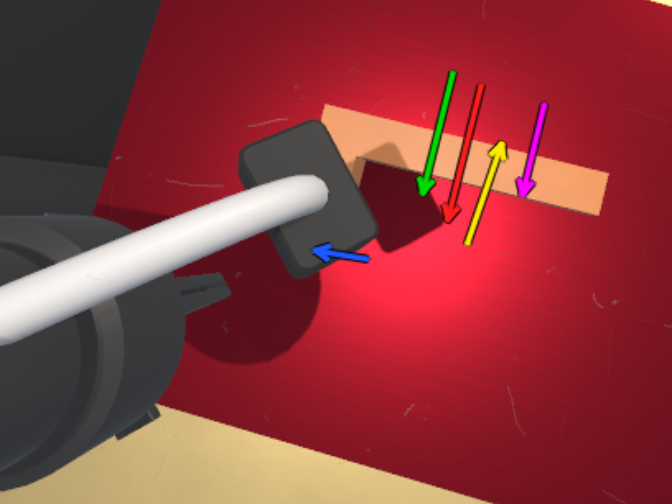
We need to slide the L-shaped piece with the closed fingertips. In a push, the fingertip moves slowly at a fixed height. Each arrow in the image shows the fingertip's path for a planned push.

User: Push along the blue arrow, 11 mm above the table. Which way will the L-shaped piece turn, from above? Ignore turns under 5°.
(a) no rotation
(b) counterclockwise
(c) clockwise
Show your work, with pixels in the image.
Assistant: The push goes from [367, 259] to [315, 250].
In the image, it goes mostly left.
The center of mass is at [427, 172].
The push's line passes below the center of mass.
Pushing left, below the center of mass, turns it clockwise.
Answer: c
